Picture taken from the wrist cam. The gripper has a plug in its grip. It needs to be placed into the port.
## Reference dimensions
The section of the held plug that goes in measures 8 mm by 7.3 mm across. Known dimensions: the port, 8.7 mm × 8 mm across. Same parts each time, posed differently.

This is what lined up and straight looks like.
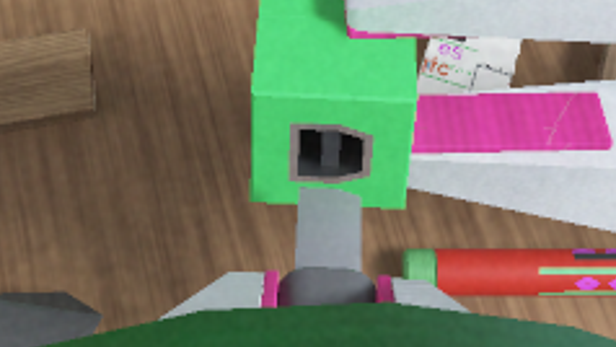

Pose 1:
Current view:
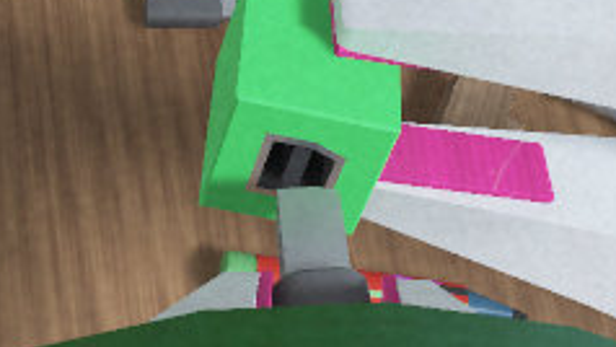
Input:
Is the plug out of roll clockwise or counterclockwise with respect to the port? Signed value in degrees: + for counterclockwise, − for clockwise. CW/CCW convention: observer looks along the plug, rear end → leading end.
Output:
13
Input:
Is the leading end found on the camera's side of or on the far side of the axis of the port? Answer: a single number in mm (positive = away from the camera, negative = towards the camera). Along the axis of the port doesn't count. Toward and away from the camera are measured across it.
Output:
1.5
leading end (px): (307, 206)
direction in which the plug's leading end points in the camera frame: [-0.12, -0.62, 0.78]

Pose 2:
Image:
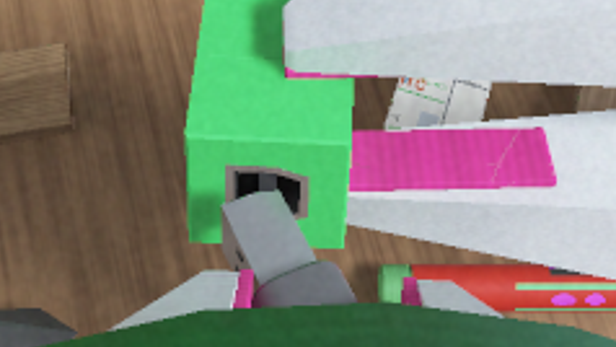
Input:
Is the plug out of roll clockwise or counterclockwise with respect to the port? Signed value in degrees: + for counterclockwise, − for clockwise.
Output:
0
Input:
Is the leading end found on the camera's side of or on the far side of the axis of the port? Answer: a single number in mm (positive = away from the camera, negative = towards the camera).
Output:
-4.1
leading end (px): (249, 214)
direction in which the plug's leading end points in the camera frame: [-0.44, -0.57, 0.70]

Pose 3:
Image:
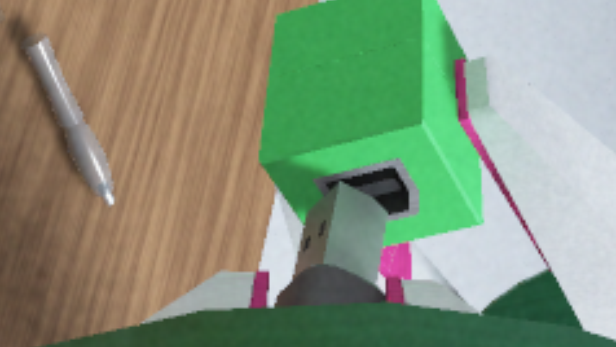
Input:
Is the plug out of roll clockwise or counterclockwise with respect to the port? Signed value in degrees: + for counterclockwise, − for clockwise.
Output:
36
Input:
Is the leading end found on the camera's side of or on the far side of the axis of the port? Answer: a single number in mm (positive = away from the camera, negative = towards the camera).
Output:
1.8
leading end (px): (349, 209)
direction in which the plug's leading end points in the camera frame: [0.16, -0.59, 0.79]
